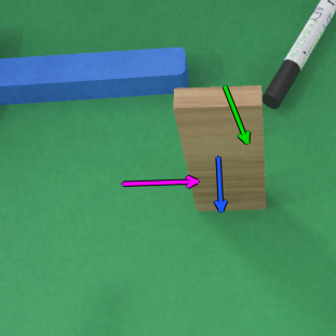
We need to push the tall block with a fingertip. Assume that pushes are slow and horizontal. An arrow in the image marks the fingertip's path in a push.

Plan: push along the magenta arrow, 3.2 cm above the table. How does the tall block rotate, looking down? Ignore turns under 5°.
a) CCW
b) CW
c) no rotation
c
